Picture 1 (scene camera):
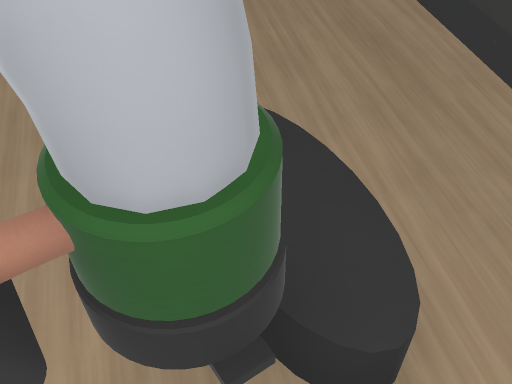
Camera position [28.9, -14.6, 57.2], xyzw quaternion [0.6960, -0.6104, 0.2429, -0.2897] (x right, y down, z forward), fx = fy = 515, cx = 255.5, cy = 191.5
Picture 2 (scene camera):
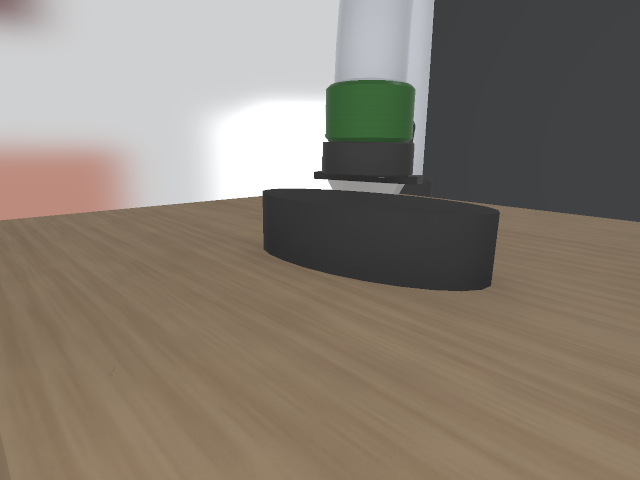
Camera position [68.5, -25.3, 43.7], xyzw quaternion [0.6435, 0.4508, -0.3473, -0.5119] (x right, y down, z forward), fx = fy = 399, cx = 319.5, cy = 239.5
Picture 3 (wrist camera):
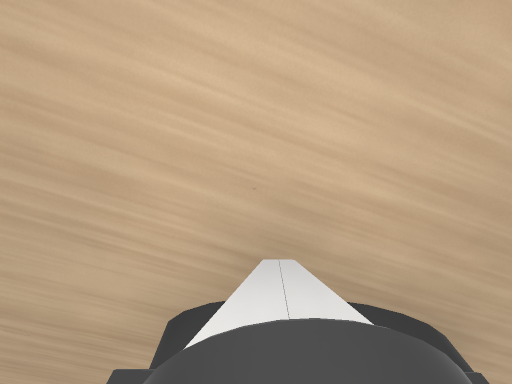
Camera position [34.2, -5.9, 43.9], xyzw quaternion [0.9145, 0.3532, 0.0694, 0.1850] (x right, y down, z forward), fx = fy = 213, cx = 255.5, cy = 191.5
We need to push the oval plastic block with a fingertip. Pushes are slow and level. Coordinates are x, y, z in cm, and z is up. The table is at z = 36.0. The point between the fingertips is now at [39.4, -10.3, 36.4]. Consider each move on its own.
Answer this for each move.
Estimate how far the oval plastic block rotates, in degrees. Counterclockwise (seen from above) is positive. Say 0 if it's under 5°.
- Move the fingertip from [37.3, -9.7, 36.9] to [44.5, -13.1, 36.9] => 0
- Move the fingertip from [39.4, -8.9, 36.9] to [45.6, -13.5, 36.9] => 0
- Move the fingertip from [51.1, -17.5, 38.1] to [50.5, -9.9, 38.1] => 24
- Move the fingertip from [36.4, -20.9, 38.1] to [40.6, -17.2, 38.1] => 0
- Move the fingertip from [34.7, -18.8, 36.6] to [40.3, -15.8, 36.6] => 0
